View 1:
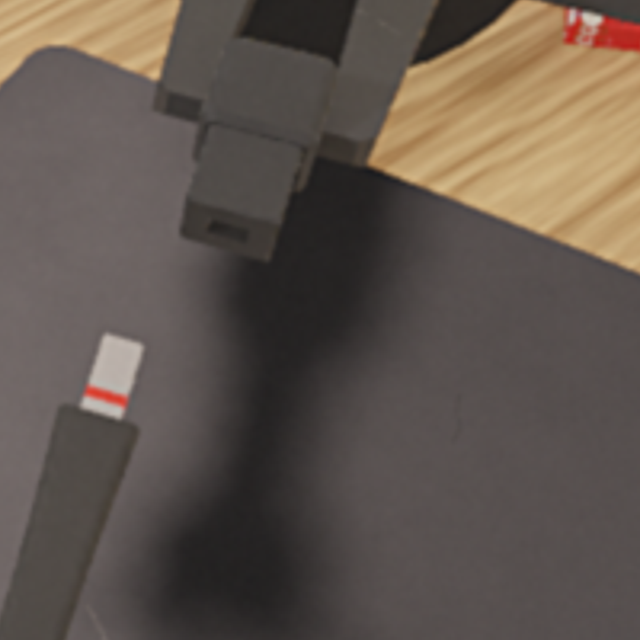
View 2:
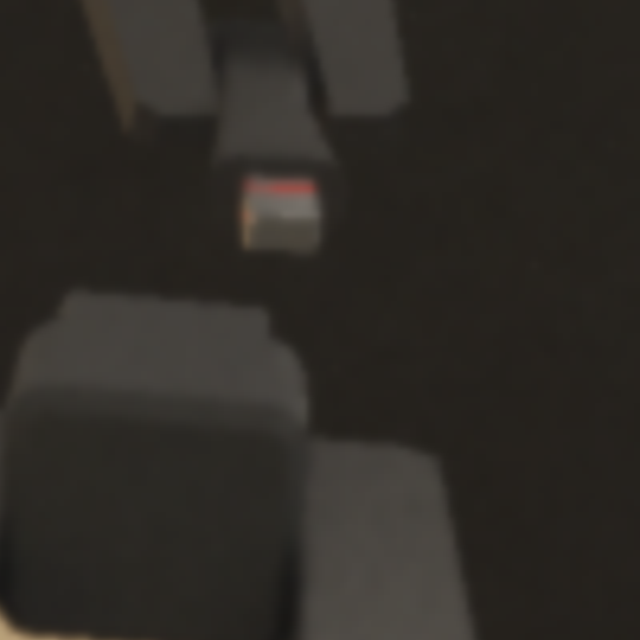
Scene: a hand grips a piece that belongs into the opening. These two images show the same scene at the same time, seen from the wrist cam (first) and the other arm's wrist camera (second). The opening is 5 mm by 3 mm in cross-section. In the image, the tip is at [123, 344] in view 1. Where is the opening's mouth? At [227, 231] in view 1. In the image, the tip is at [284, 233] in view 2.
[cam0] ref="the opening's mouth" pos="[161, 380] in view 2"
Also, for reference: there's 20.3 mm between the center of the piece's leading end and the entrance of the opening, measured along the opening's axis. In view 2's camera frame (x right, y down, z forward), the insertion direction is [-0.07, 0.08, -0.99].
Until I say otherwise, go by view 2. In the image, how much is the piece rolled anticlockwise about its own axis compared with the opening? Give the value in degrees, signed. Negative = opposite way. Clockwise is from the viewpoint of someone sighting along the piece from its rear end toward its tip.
-2
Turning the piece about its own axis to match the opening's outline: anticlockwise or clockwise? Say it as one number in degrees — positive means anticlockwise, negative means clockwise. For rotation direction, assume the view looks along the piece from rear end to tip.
2
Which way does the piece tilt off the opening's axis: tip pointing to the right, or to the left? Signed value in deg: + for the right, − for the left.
1
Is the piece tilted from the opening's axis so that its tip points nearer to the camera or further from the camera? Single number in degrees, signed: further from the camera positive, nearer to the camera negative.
1
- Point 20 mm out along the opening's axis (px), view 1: [181, 375]
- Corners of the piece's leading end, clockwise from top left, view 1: [105, 334], [143, 345], [141, 354], [103, 343]
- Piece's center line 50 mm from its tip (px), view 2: [257, 78]
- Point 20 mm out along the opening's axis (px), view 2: [168, 289]
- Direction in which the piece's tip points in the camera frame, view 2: [-0.05, 0.10, -0.99]
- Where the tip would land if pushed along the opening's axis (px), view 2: [292, 319]
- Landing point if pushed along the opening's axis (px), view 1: [173, 196]
